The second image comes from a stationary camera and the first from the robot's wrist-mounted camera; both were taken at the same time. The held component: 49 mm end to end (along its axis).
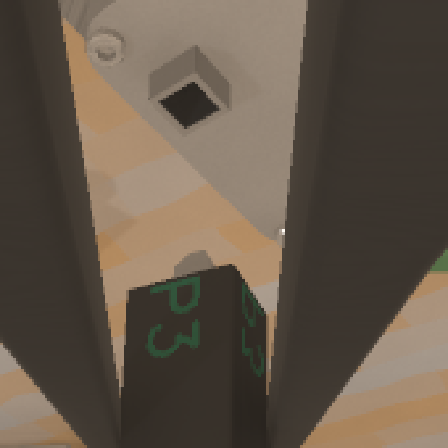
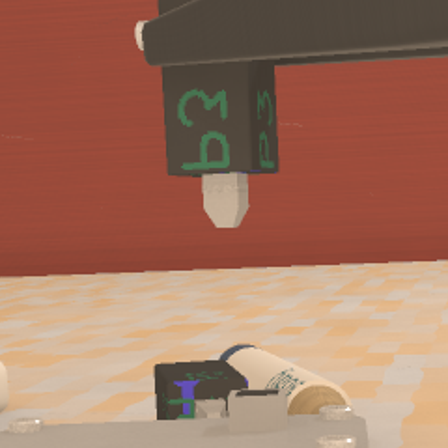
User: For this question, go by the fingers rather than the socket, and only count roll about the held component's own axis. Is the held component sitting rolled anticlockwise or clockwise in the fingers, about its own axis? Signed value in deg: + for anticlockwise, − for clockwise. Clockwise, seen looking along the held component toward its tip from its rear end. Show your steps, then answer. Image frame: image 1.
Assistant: Across its tip, its midline runs from (191, 259) to (208, 254)
Square in the fingers, that would run from (191, 256) to (209, 257)
So it's rolled about 23° anticlockwise
Answer: 23

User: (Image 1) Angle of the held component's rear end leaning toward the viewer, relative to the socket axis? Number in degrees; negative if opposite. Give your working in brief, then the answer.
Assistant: If it were straight, the held component would be seen about 51° from end-on
It's seen about 52° from end-on
Its rear end leans 52 - 51 = 1° away from the viewer, so its tip points toward the viewer
Answer: -1

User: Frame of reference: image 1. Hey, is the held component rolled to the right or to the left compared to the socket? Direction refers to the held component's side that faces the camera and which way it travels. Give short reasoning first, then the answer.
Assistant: Across its tip, its midline runs from (191, 259) to (208, 254)
Matched to the socket, that would run from (193, 260) to (207, 253)
So it's rolled about 13° to the right
Answer: right

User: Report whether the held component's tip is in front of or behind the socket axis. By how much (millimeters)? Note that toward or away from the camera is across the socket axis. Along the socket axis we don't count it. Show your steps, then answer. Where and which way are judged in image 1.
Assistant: Image 1: tip at (200, 257), socket at (189, 105)
Image 2: tip at (227, 227), socket at (257, 392)
Let g be the gap along the axis, d the offset away from image 1's camera, and s the offset to the right in image 1
s ≈ 2.3 mm
In image 1 it looks 23.4 mm out along the axis: 0.69 g + 0.73 d - 0.01 s = 23.4
In image 2 it looks 30.4 mm out along the axis: 0.99 g + 0.09 d - 0.1 s = 30.4
Solving: g = 30.7 mm, d = 3.1 mm
Answer: 3.1 mm behind
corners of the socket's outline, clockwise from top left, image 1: (159, 102), (193, 82), (218, 109), (185, 128)
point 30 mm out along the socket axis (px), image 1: (186, 240)
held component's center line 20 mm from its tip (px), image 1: (197, 358)
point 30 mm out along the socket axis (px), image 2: (249, 230)
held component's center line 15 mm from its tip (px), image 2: (223, 144)
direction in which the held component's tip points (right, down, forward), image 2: [0.04, 0.99, 0.14]
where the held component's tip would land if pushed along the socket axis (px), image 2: (236, 393)
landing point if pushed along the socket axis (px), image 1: (202, 120)
